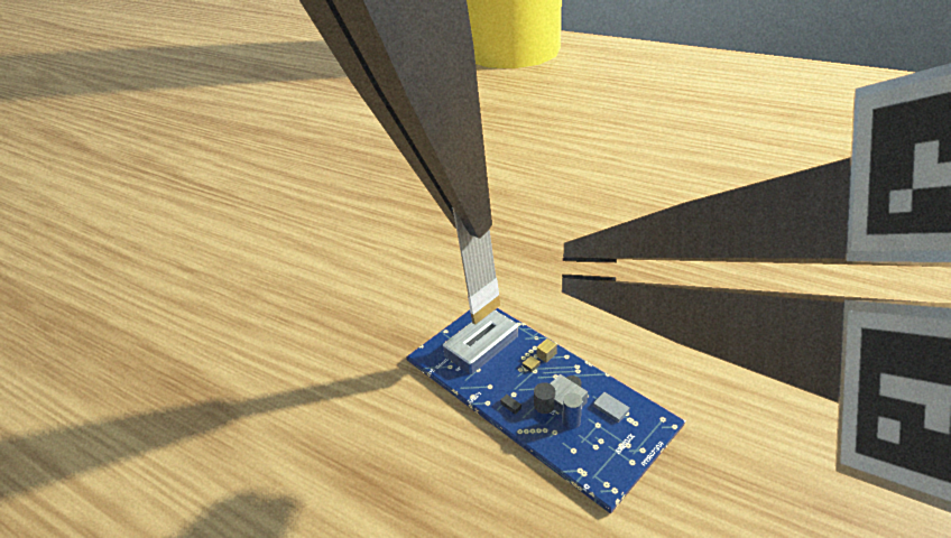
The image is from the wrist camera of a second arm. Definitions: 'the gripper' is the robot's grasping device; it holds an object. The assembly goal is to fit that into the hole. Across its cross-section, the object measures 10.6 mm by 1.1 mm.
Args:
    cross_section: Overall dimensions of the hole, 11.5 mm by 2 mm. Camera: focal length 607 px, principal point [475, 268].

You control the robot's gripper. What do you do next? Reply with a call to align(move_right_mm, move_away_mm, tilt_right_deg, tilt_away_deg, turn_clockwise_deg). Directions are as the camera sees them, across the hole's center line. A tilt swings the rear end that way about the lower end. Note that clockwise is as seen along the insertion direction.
align(-2.1, 1.6, 4, -3, 0)
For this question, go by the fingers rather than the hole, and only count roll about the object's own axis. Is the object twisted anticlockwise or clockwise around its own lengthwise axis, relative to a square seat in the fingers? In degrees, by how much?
0°
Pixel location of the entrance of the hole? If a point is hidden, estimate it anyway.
[480, 333]
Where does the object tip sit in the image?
[486, 314]
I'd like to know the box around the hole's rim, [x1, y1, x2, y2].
[464, 322, 496, 345]
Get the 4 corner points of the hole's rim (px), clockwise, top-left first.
[464, 342], [491, 322], [496, 325], [469, 345]
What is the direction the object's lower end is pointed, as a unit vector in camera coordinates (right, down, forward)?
[0.13, 0.80, 0.58]
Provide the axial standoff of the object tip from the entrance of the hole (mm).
9.4
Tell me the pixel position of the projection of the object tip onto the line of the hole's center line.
[479, 310]
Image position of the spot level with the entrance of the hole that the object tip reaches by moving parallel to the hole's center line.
[488, 337]
